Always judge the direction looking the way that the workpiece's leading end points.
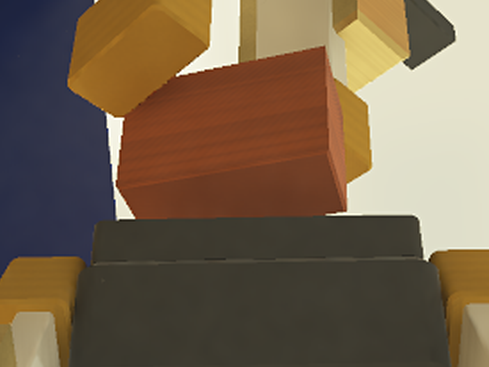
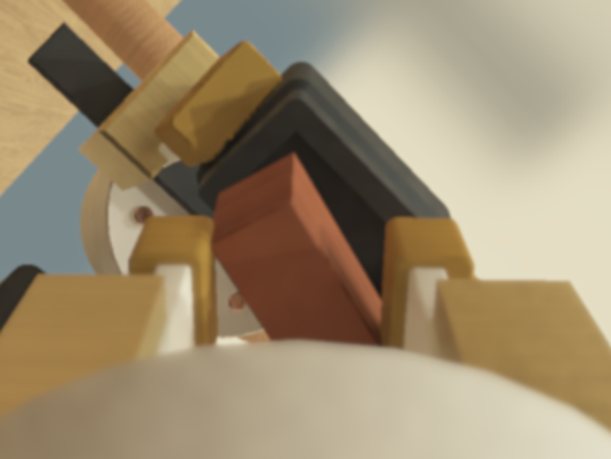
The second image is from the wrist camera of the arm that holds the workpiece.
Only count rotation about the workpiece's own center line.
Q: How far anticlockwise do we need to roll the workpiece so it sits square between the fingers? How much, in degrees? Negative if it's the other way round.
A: -30
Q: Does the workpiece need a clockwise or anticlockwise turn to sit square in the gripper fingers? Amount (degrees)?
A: clockwise, 30°
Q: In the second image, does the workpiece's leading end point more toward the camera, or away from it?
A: away
